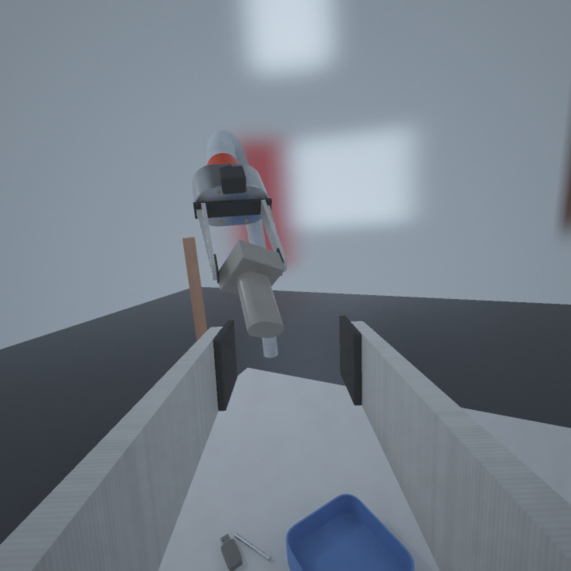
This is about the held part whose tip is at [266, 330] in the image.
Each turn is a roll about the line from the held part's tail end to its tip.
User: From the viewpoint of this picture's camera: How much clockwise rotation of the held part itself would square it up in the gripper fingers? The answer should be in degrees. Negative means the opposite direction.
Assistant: -29
